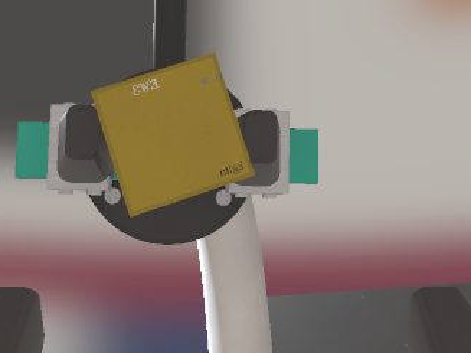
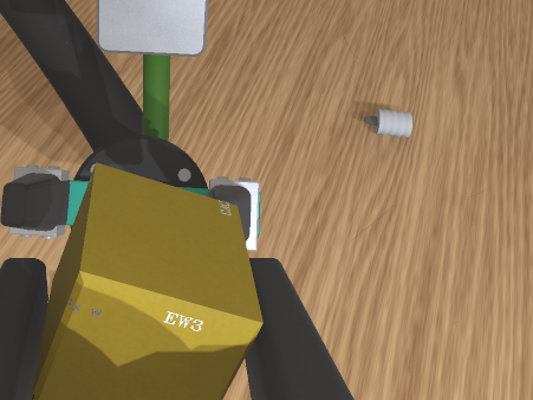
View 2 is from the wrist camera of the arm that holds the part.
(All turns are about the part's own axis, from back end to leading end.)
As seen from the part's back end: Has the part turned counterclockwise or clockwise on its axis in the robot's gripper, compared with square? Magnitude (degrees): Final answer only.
clockwise, 20°

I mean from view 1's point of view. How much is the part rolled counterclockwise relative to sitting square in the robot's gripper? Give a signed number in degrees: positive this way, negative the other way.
+20

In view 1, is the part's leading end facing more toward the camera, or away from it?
toward

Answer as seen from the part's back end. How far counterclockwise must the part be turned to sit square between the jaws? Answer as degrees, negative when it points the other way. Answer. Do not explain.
+20

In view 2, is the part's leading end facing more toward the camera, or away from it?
away

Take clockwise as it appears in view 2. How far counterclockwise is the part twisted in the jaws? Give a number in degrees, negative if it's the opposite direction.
-20
